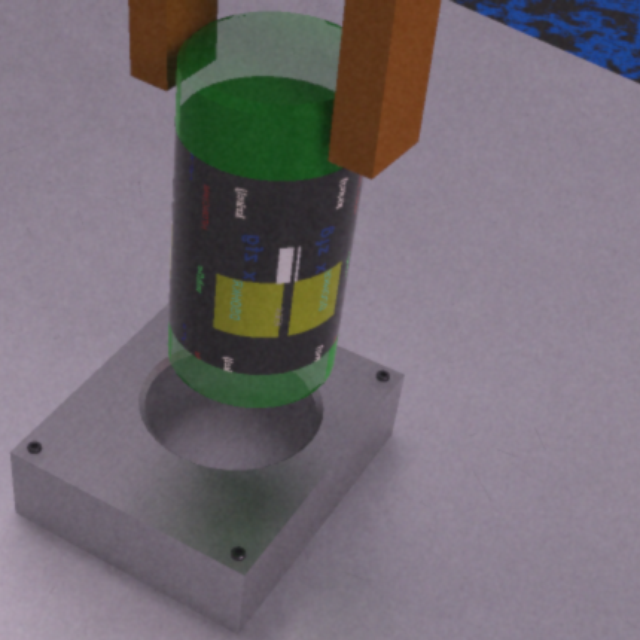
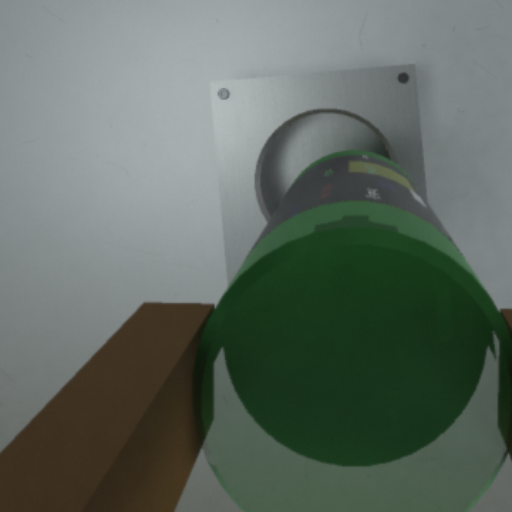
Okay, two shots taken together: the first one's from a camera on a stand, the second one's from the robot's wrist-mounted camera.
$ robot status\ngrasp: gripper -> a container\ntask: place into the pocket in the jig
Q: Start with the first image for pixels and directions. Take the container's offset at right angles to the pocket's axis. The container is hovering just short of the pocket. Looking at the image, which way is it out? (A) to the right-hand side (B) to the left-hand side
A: A

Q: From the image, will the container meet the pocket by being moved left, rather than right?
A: Yes

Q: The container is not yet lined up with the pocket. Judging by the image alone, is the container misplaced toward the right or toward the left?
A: Toward the right

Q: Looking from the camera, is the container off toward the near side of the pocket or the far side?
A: Near side

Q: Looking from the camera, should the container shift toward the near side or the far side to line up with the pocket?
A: Far side
